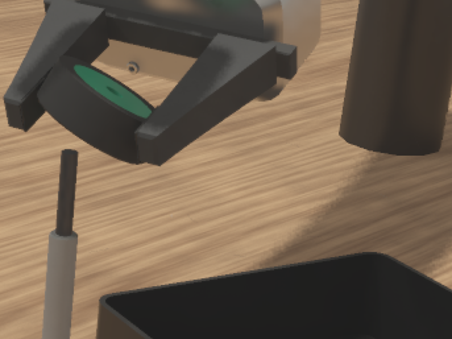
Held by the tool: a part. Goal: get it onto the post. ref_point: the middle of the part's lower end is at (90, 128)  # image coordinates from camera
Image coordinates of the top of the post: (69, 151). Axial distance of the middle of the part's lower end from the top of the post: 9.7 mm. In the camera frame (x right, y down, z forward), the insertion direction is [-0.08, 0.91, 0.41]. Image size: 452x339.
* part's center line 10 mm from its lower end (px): (106, 104)
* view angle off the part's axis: 77°
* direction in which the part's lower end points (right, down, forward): [-0.53, 0.79, 0.32]
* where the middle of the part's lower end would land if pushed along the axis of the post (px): (88, 156)
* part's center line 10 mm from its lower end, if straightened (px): (93, 100)
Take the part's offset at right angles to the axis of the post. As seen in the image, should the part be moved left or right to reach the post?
Left
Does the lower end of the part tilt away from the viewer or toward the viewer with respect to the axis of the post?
toward
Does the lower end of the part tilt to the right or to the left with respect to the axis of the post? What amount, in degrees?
left, 27°
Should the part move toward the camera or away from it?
away
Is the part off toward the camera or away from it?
toward
